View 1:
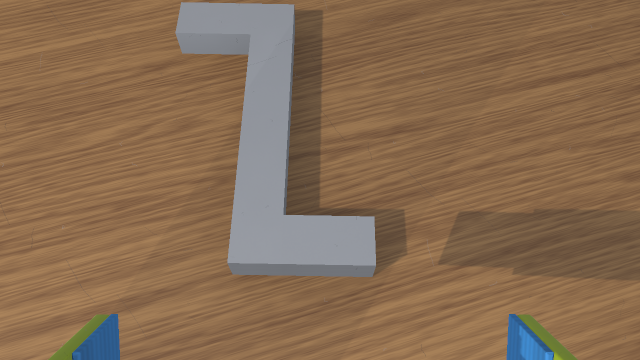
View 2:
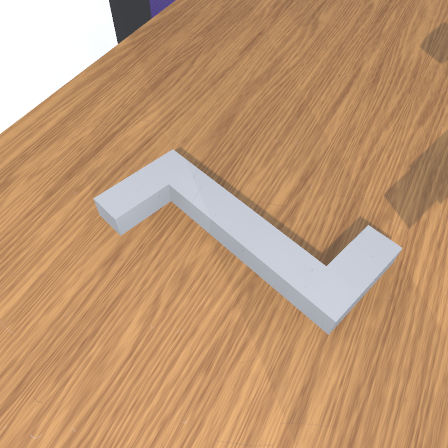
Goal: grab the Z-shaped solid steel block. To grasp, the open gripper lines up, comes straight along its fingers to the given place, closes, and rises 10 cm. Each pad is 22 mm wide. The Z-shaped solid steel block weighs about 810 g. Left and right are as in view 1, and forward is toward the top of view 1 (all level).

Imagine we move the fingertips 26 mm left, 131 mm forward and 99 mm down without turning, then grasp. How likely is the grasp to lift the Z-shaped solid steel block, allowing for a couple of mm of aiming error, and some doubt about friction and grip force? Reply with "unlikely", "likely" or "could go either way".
likely
